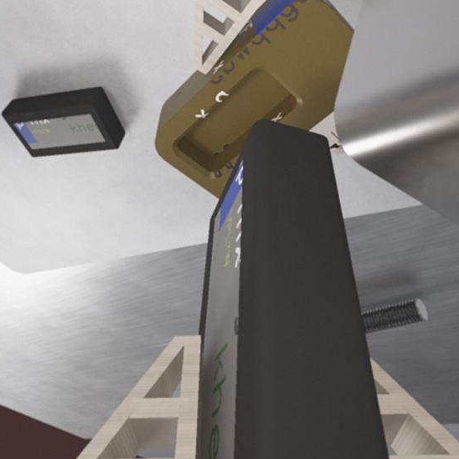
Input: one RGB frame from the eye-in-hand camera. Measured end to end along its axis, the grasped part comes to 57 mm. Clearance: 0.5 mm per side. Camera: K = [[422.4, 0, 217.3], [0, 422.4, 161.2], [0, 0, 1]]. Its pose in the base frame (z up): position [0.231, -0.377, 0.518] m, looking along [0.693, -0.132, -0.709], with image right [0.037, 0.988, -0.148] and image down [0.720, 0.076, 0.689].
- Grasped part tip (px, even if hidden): (262, 182)
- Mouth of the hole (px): (235, 127)
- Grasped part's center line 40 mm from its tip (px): (266, 385)
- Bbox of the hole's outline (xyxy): [172, 67, 302, 177]
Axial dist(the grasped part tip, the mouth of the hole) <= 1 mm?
No
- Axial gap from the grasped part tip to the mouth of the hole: 30.6 mm
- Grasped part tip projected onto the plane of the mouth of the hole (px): (252, 109)
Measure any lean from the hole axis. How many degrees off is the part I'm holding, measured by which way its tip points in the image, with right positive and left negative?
4.6°
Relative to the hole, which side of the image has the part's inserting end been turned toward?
Right
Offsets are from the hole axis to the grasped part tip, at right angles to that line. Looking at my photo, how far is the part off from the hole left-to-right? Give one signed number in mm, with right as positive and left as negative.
+5.3 mm
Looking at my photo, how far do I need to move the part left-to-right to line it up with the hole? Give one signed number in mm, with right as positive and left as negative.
-5.3 mm
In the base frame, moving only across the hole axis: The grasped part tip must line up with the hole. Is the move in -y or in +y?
-y
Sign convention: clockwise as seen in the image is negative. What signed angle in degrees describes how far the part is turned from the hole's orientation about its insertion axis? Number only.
27.1
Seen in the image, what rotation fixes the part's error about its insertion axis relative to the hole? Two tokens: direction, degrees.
clockwise 27.1
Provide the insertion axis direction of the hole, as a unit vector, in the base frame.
[0.11, -0.15, -0.98]
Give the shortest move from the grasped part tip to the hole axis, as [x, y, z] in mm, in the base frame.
[5.7, -4.7, 1.4]
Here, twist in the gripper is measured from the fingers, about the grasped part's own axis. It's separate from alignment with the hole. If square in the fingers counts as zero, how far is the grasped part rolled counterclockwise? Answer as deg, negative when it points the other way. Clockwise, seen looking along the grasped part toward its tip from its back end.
-18.1
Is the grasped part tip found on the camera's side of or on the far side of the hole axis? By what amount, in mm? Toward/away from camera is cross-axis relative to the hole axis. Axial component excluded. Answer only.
Camera's side, 5.3 mm
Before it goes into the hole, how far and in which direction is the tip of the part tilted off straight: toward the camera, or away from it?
5.8° toward the camera
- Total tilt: 7.4 degrees
